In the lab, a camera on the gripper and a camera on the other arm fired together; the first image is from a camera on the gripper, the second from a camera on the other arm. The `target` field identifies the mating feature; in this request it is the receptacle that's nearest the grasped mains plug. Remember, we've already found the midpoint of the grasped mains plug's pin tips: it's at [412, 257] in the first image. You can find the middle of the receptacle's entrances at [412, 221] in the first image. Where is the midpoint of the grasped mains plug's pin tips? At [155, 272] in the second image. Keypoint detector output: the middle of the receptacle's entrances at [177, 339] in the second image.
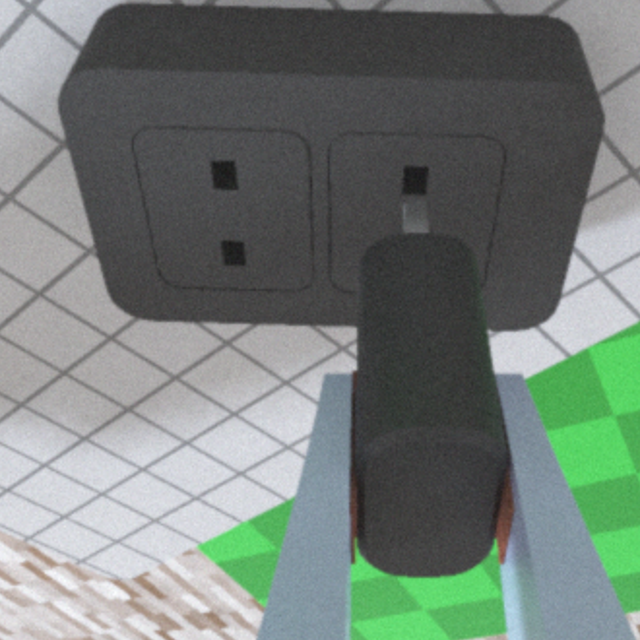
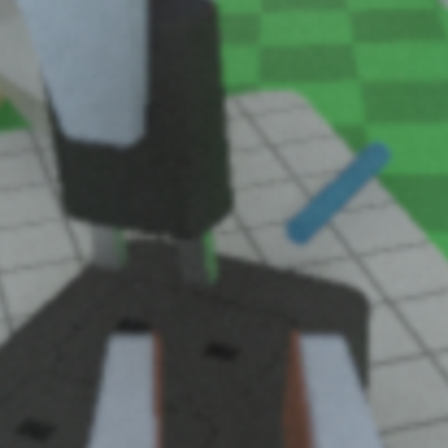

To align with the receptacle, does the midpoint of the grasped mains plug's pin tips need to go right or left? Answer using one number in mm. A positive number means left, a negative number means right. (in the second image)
-3.9
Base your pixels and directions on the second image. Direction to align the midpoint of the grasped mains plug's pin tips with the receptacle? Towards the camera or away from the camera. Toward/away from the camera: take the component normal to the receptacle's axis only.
towards
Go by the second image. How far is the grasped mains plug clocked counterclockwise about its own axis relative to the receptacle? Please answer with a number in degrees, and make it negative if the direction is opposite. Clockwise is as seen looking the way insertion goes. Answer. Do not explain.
1
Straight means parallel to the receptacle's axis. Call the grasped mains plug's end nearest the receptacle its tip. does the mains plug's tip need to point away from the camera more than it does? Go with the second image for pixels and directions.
yes
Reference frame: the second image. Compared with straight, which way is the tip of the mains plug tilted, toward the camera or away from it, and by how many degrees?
Toward the camera, 3°
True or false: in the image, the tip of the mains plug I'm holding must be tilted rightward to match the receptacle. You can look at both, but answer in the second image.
False
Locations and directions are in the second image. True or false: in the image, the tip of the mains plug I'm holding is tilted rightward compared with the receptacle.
True
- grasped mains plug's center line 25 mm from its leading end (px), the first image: [417, 344]
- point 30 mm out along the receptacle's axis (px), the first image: [415, 320]
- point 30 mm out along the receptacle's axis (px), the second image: [170, 222]
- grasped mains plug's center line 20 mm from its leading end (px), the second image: [145, 190]
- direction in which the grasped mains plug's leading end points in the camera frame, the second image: [0.10, 0.89, 0.45]
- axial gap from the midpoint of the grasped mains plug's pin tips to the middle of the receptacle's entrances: 16.6 mm
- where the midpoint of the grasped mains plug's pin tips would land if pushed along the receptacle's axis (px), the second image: [159, 335]
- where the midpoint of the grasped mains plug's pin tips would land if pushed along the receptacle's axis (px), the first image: [411, 205]
